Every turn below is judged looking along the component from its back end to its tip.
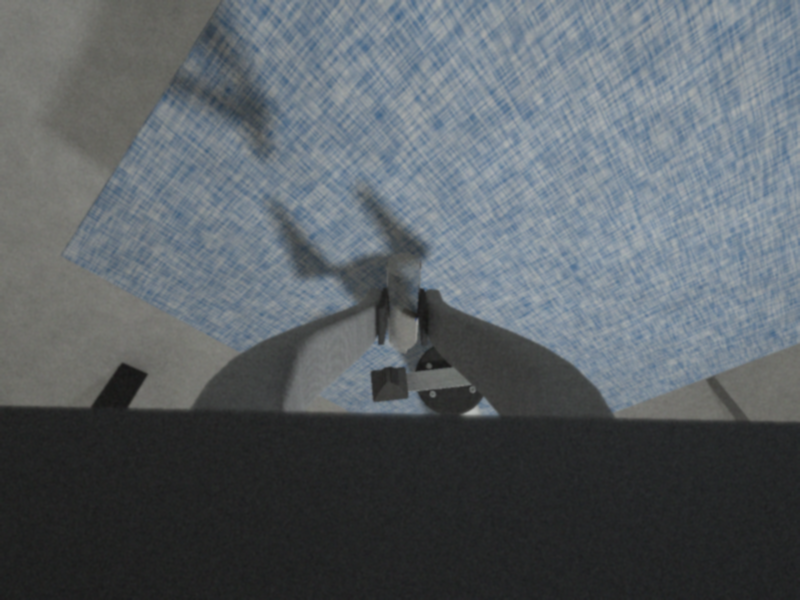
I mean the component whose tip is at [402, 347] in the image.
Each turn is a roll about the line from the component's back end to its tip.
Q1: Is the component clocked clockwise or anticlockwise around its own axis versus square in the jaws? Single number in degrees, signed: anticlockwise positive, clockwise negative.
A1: -28

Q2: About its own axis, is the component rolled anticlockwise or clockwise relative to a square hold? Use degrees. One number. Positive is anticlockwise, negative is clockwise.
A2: -28
